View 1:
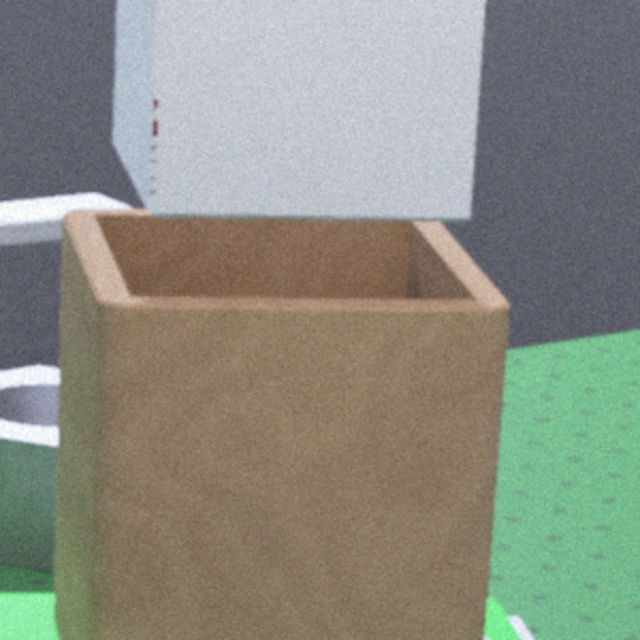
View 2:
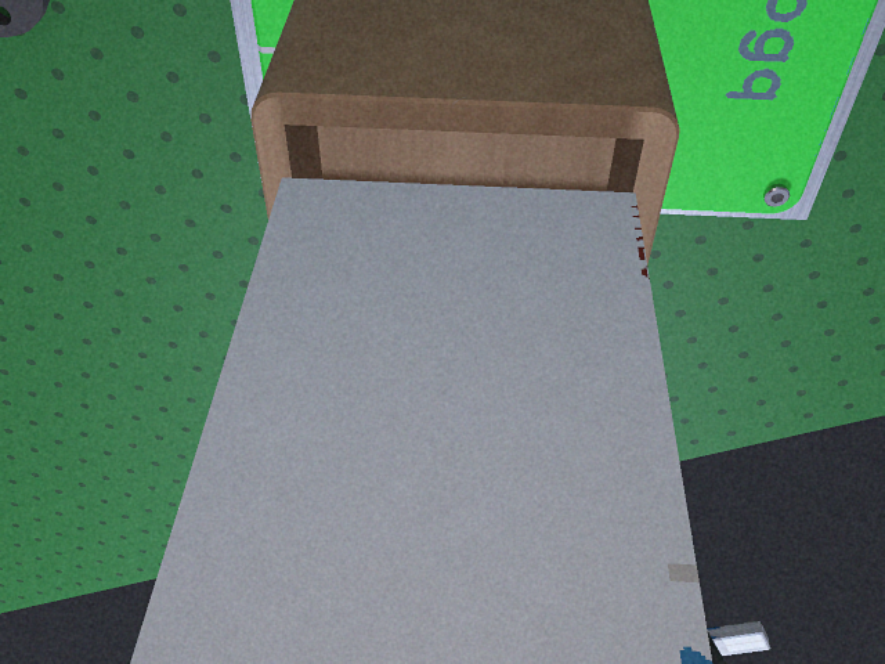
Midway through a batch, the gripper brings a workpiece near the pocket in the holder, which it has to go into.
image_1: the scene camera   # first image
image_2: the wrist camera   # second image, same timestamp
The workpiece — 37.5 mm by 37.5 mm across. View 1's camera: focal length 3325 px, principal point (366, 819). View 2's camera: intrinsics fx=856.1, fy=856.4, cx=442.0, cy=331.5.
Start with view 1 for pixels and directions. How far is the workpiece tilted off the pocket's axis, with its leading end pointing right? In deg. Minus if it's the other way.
0
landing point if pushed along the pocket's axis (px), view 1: (281, 258)
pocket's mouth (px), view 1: (278, 255)
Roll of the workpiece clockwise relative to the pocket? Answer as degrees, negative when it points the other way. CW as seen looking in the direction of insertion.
0
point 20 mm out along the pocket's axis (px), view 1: (286, 90)
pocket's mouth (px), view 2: (458, 266)
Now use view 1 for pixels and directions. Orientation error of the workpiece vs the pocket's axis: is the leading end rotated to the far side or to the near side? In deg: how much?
0°
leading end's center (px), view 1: (285, 184)
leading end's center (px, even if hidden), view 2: (454, 307)
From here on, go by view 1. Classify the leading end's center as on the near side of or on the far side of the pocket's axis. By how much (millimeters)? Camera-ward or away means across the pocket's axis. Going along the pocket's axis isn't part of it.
1 mm to the near side
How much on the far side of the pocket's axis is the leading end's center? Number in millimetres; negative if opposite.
-1
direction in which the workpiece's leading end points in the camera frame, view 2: [0.06, -0.72, 0.69]
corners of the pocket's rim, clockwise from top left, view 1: (93, 214), (410, 219), (477, 300), (130, 296)
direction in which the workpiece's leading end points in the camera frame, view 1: [-0.06, 0.92, 0.39]
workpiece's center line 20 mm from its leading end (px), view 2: (445, 439)
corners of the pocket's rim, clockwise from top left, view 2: (284, 124), (644, 139), (594, 376), (317, 363)
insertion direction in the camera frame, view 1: [-0.06, 0.92, 0.39]
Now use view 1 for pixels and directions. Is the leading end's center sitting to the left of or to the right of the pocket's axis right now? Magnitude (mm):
0 mm
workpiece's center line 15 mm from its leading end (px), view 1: (291, 59)
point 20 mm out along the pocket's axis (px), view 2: (451, 383)
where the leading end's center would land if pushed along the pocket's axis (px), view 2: (457, 258)
